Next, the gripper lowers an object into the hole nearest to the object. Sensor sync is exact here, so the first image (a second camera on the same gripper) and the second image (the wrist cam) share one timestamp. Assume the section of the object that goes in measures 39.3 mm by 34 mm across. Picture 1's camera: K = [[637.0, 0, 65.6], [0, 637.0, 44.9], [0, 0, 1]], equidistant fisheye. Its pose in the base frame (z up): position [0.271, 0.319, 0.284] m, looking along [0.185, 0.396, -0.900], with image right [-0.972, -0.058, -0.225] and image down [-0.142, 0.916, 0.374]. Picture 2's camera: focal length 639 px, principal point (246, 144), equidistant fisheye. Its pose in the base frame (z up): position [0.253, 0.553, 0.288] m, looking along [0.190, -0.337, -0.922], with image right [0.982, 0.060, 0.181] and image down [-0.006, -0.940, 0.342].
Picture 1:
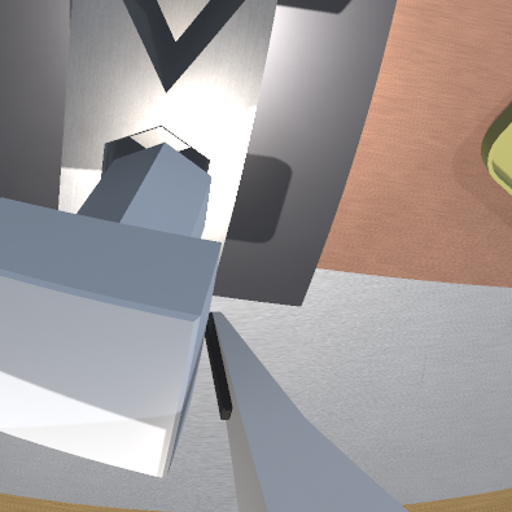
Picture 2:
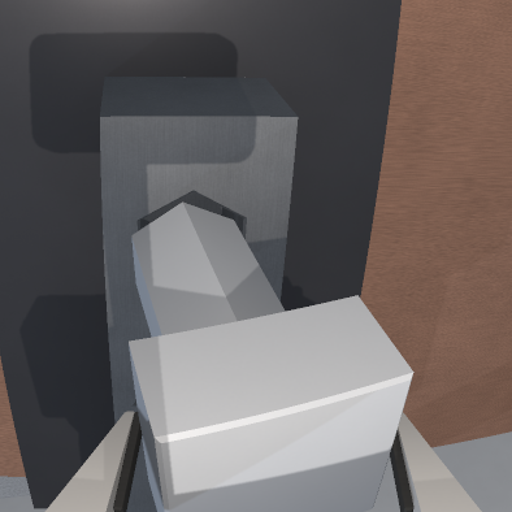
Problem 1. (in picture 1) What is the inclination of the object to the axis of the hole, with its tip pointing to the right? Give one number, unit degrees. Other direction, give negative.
8
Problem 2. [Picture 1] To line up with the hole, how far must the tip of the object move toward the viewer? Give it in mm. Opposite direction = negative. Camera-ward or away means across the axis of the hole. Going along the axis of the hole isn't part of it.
1.8
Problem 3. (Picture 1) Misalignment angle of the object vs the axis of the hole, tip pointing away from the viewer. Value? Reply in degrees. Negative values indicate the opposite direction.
6
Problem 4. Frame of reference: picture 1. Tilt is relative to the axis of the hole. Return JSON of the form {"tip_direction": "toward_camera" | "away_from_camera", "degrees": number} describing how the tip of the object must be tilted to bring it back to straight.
{"tip_direction": "toward_camera", "degrees": 6}
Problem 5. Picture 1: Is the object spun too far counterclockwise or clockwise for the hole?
Counterclockwise
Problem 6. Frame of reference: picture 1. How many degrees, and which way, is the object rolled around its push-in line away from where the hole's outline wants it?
4° counterclockwise.
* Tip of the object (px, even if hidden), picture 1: (160, 191)
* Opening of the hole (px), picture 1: (153, 177)
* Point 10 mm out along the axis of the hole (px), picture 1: (150, 193)
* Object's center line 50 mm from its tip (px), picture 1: (119, 273)
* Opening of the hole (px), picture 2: (191, 247)
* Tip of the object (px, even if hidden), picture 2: (183, 250)
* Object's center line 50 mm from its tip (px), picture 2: (226, 353)
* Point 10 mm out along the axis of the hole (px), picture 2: (195, 261)
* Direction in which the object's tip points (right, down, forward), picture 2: [-0.31, -0.43, 0.85]
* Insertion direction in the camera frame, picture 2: [-0.18, -0.34, 0.92]
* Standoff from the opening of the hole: 5.4 mm
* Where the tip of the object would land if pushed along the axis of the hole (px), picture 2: (182, 242)
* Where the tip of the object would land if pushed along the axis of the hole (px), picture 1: (162, 183)
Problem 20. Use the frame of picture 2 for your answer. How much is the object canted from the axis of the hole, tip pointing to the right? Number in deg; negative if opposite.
-7
